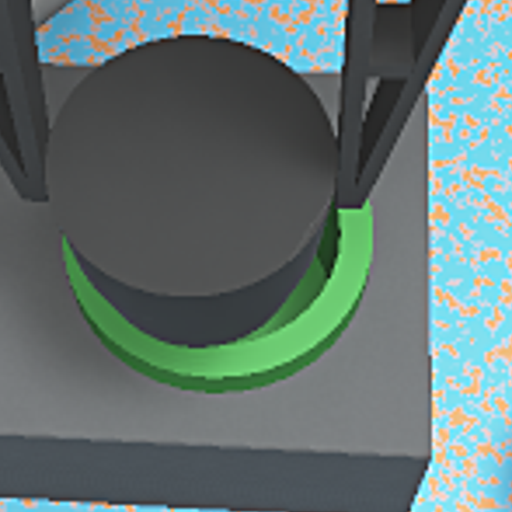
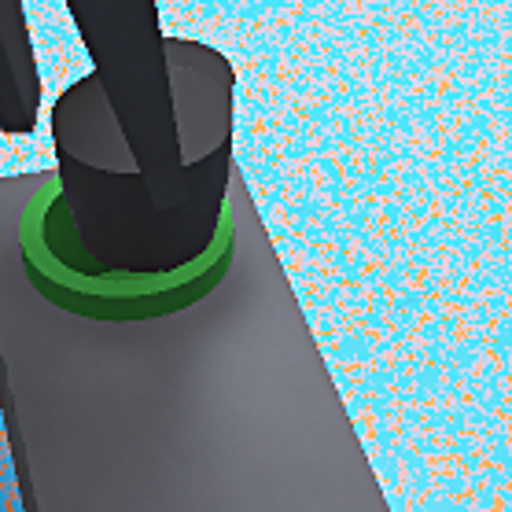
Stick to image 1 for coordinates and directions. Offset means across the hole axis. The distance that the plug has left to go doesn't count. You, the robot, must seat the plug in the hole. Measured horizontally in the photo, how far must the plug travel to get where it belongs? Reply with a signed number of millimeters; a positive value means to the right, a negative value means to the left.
+2.4 mm

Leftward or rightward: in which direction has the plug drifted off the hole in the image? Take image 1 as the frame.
Leftward

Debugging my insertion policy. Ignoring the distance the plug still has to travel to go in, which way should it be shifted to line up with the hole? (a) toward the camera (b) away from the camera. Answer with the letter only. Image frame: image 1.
b

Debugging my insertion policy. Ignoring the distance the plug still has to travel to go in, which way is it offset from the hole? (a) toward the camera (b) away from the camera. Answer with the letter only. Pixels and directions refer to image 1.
a
